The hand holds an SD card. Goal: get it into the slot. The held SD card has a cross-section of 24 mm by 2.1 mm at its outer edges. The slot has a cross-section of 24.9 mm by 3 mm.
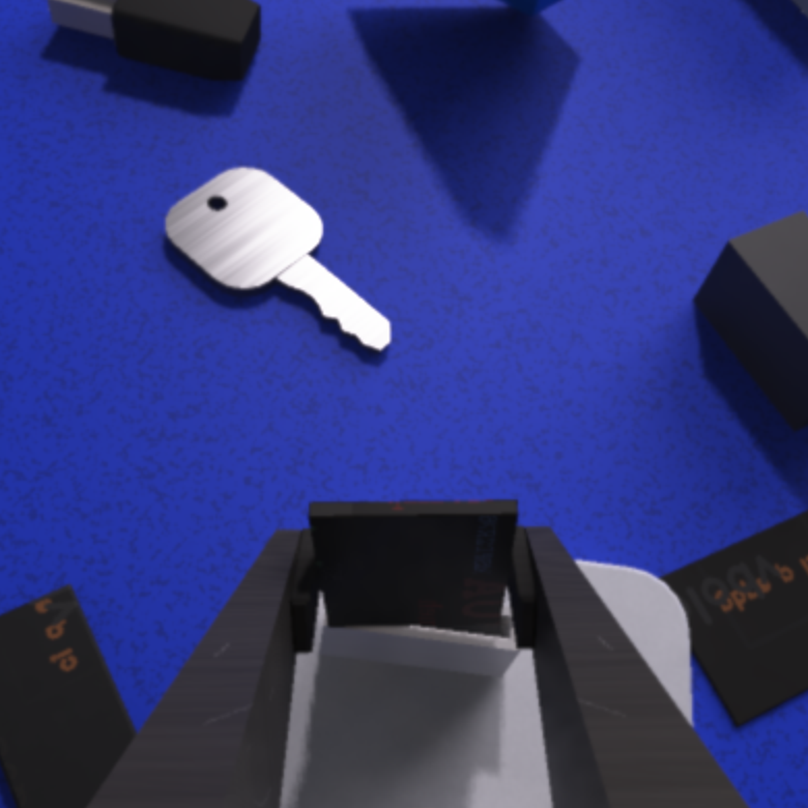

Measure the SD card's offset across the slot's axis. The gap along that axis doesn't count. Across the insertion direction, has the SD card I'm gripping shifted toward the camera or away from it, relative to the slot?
It has shifted toward the camera.
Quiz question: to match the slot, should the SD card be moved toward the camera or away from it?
Away from it
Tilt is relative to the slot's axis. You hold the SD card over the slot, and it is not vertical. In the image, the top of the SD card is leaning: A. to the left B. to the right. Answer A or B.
A
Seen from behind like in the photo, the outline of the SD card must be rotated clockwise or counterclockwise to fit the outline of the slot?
clockwise
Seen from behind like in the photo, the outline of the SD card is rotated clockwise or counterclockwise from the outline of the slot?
counterclockwise
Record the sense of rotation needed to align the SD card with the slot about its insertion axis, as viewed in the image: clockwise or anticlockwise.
clockwise
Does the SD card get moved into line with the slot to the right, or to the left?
right
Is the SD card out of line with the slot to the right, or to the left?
left
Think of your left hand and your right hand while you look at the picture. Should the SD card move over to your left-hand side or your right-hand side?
It should move over to the right-hand side.
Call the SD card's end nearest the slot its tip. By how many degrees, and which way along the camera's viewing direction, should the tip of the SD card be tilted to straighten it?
2° away from the camera
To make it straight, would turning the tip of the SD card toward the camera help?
No
